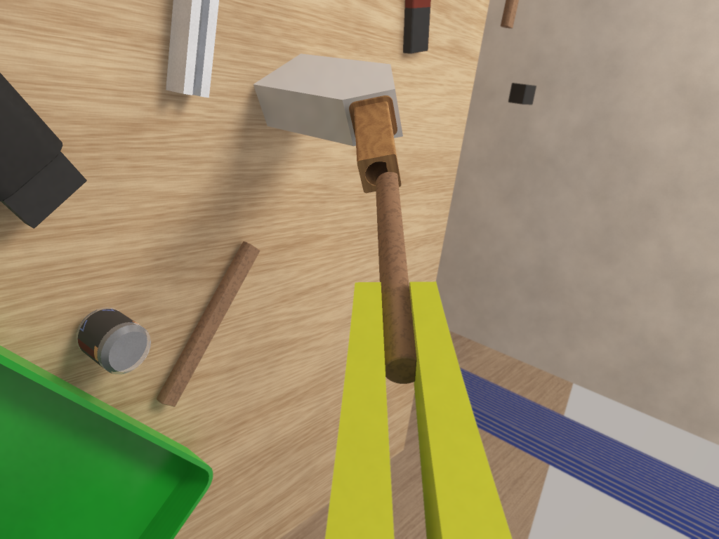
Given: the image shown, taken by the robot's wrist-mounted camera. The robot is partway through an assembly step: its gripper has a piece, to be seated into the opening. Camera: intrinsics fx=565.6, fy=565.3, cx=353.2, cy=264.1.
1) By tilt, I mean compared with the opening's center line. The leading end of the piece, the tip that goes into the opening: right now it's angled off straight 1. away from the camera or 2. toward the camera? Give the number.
1

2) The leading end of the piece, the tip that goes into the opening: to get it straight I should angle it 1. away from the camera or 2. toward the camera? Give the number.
2

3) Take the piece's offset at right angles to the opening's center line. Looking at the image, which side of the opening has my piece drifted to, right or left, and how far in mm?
Right, 3.0 mm

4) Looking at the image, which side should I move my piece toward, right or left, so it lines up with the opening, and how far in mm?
Left, 3.0 mm

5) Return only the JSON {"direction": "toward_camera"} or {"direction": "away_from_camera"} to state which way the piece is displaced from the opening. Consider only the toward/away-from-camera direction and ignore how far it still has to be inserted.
{"direction": "away_from_camera"}

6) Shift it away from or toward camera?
Toward

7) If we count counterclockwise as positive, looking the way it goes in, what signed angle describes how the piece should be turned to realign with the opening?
11°

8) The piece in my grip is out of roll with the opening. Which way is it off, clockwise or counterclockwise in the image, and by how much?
Clockwise, by 11°.

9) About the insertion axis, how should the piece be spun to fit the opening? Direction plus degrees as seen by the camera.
CCW 11°
